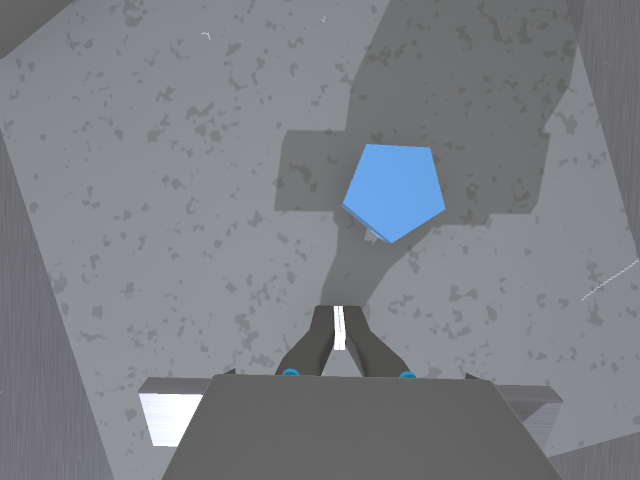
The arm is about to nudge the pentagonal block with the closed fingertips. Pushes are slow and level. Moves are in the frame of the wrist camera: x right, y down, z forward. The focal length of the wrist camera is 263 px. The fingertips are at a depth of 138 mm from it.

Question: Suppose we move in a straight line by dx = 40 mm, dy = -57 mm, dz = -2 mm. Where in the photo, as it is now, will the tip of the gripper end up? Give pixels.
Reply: (415, 203)

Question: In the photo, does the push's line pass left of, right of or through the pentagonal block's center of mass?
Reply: Right of it

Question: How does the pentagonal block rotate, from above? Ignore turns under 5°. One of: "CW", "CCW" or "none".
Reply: CCW

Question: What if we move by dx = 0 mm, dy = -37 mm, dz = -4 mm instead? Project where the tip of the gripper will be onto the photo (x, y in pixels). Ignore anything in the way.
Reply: (338, 243)
